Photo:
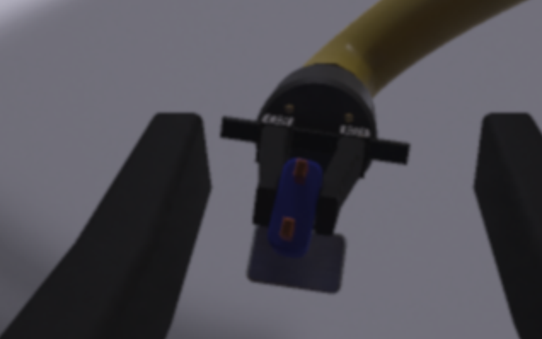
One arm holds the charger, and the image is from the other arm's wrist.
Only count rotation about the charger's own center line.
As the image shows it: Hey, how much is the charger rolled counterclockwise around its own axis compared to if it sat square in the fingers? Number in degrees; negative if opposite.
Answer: -3
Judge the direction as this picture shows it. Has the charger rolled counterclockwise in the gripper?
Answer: no
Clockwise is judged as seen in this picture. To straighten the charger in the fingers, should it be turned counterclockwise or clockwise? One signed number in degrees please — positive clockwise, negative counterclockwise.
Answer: -3
